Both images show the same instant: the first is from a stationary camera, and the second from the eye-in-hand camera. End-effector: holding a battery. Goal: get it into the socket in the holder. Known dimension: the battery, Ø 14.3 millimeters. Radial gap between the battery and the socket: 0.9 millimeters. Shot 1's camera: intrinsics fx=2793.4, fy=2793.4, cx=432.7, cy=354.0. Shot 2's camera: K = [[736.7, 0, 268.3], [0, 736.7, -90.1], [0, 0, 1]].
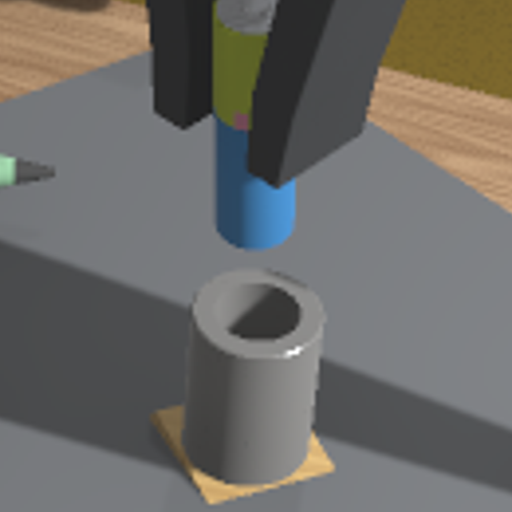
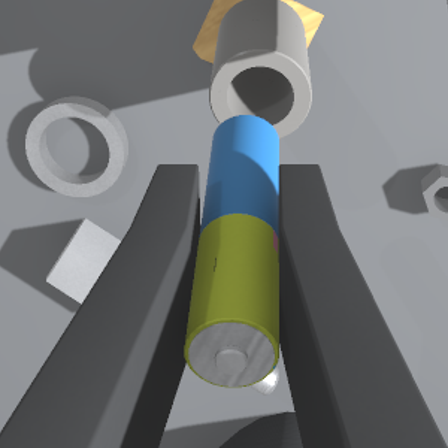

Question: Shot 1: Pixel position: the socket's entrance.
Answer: (257, 311)
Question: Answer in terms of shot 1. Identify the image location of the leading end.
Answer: (254, 224)
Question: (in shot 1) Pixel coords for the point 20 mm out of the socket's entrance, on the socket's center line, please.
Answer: (265, 229)
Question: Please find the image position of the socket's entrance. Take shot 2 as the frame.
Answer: (260, 97)
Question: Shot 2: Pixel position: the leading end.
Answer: (246, 141)
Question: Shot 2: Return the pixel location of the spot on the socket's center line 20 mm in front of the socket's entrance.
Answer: (259, 144)
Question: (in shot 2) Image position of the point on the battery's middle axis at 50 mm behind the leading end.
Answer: (231, 355)
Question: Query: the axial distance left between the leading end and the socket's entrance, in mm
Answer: 19.4 mm
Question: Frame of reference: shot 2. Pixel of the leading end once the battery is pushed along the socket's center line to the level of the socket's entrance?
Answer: (248, 96)
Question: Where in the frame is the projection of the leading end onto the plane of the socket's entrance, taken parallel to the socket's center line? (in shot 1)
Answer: (247, 303)
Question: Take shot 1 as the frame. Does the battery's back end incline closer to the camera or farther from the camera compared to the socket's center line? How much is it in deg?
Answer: closer, 4°
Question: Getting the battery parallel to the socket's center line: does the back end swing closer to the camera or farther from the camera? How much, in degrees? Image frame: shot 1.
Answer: farther, 4°
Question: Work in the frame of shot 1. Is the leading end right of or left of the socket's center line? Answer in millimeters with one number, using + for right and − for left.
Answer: -2.1
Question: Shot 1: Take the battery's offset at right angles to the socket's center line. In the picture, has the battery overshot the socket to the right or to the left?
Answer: It has overshot to the left.
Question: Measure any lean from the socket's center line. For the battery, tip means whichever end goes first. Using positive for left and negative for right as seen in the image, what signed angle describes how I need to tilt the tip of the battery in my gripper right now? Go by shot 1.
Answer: 4°
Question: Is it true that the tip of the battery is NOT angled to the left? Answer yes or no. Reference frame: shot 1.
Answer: yes
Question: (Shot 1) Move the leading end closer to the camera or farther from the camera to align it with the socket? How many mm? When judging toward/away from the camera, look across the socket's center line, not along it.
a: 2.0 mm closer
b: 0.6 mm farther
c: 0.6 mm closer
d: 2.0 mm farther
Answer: a
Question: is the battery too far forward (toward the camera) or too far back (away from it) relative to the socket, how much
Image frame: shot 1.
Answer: too far back, 2.0 mm
